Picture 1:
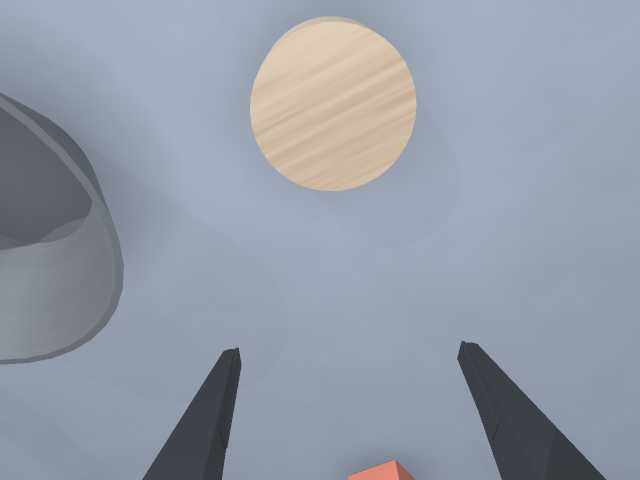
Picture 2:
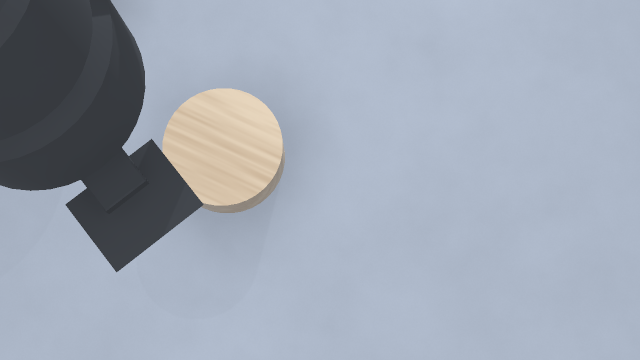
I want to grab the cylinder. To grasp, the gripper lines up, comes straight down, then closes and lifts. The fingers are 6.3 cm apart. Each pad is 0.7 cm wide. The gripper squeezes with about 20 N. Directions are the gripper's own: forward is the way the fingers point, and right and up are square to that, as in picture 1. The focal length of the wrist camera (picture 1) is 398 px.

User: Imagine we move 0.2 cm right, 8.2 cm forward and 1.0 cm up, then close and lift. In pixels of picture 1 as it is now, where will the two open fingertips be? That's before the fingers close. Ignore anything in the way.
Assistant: (268, 196) and (409, 193)

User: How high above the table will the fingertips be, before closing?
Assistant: 3.8 cm

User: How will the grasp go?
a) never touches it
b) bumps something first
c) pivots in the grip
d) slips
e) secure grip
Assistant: a
